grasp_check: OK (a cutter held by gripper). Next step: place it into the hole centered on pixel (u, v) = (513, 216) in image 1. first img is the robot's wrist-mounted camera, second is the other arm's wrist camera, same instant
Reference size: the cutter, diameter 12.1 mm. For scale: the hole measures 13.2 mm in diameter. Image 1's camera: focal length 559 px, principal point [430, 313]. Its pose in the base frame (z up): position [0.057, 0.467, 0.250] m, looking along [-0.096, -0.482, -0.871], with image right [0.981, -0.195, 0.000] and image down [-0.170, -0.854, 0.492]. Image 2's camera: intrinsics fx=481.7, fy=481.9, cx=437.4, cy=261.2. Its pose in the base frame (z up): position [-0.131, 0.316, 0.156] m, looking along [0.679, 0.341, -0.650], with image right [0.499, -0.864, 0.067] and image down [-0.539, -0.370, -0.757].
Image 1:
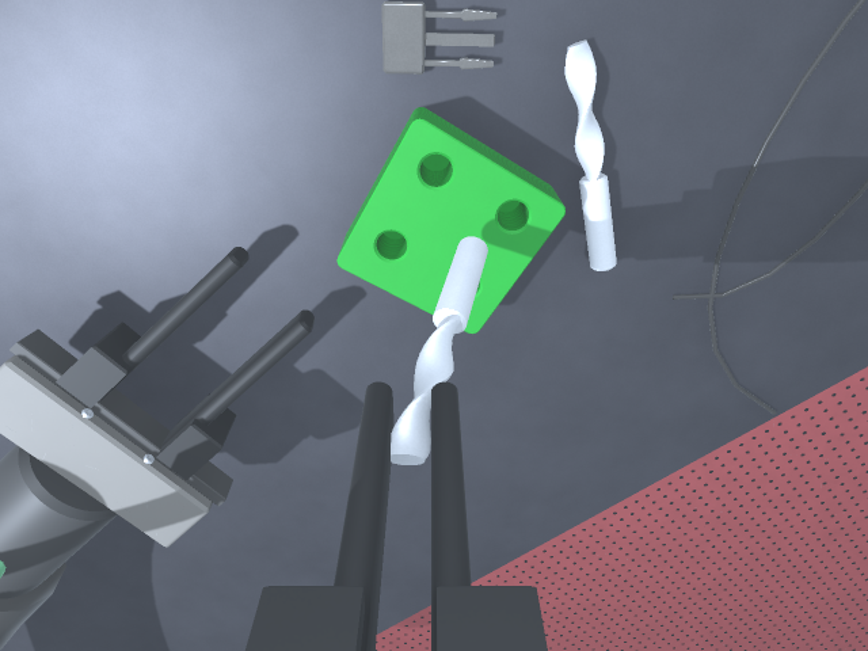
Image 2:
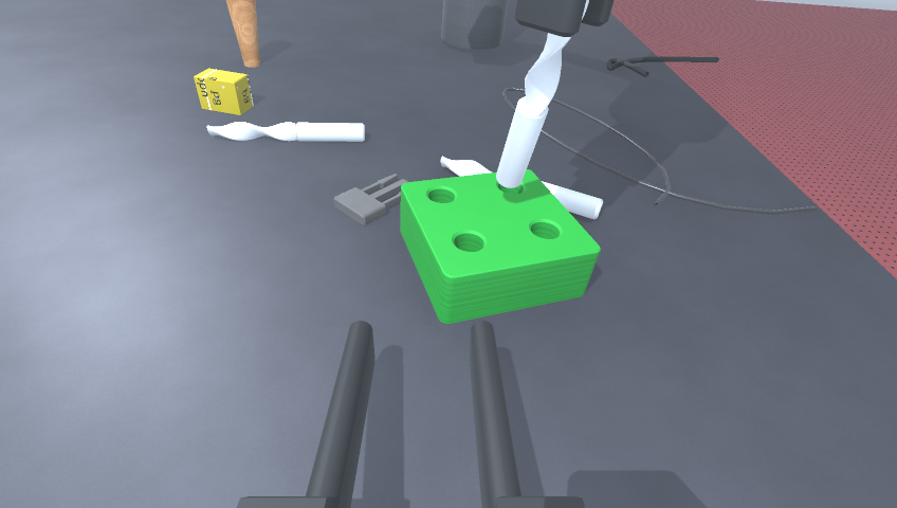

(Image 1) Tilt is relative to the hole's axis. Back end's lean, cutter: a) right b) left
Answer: b
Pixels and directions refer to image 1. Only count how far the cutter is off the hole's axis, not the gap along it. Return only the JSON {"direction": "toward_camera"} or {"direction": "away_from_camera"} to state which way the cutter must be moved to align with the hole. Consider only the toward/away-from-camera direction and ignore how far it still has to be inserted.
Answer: {"direction": "toward_camera"}
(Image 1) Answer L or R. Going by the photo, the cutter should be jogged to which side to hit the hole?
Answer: R
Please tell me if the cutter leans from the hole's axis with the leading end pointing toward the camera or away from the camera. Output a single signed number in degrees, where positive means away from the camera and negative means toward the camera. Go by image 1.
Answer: -10
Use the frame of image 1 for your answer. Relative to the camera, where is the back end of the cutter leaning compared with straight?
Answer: Away from the camera
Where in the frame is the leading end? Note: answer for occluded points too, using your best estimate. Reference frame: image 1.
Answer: [473, 247]
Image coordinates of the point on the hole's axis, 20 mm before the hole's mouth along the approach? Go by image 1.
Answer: [520, 234]
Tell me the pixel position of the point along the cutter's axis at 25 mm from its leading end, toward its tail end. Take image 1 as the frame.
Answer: [460, 287]
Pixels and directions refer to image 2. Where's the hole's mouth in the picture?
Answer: [511, 185]
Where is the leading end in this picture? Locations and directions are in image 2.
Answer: [508, 179]
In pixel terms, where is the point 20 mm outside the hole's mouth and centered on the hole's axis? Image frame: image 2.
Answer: [518, 150]
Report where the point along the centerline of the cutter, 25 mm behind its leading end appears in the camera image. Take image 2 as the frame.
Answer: [521, 141]
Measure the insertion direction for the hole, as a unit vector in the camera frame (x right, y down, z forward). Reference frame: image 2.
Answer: [-0.07, 0.76, 0.65]
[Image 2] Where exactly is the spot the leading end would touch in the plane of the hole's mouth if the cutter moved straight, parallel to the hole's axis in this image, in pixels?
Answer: [503, 205]
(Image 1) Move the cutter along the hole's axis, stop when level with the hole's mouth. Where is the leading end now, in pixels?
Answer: [471, 234]
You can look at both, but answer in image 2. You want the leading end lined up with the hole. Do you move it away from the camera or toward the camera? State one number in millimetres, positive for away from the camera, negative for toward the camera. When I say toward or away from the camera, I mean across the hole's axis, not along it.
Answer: 18.9
